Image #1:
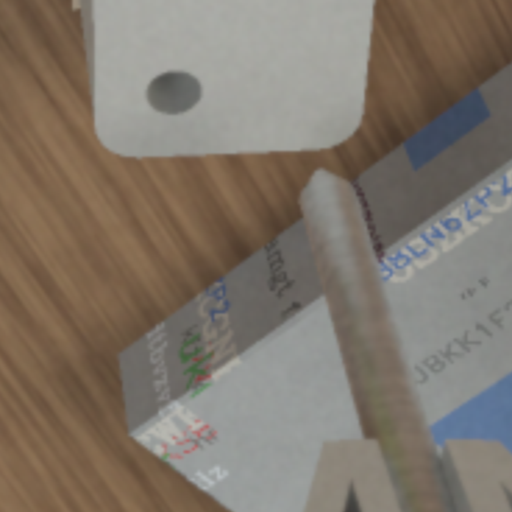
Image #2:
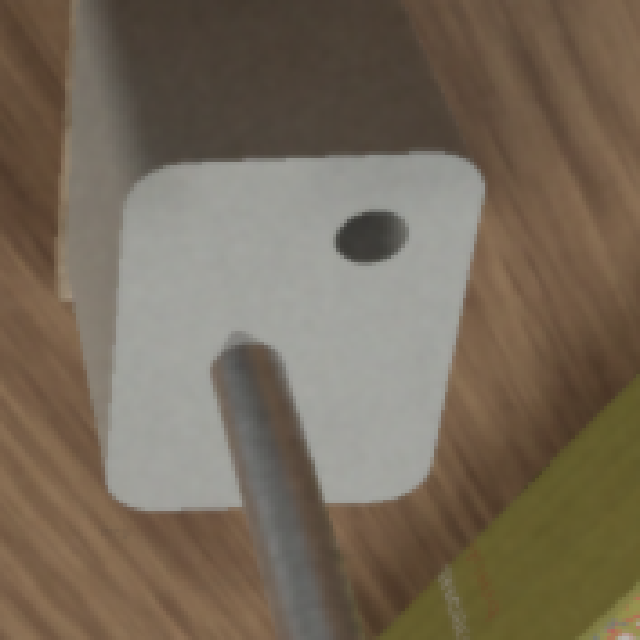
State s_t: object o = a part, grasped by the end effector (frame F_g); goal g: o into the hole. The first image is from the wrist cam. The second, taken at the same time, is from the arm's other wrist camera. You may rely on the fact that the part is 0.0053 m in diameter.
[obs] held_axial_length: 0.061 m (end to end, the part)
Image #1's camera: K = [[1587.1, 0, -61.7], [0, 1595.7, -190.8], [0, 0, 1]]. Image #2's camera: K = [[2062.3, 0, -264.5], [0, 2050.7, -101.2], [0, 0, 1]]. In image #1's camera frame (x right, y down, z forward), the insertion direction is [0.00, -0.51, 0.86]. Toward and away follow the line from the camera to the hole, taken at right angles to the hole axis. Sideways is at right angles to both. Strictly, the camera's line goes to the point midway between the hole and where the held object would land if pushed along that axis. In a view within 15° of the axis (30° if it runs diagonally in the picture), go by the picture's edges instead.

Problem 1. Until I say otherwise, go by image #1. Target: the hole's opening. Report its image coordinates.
(174, 92)
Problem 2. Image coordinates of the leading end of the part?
(320, 174)
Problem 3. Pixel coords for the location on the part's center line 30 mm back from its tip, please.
(399, 443)
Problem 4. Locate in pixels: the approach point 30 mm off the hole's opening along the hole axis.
(219, 328)
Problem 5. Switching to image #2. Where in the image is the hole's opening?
(371, 237)
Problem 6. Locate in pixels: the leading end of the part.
(237, 336)
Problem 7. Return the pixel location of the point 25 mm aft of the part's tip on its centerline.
(318, 630)
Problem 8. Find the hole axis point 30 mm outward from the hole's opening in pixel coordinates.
(489, 557)
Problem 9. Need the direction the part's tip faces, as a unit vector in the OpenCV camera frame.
[0.00, -0.56, 0.83]
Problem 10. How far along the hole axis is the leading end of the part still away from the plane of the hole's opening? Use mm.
11.0 mm
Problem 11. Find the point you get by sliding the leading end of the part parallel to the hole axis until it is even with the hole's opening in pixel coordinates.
(208, 231)
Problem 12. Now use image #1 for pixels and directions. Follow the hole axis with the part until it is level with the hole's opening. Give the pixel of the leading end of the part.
(298, 97)
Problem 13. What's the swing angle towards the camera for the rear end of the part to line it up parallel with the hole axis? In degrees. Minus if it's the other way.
0
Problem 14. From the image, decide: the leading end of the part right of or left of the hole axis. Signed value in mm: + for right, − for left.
11.9
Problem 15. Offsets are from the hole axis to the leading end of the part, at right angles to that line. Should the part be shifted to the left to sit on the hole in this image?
Yes
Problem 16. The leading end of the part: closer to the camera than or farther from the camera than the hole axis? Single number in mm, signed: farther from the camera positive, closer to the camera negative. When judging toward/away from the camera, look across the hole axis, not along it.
4.0
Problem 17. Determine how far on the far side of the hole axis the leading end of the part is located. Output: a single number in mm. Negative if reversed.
4.0
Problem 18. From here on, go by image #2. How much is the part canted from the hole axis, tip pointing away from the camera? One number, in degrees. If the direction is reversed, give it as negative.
0
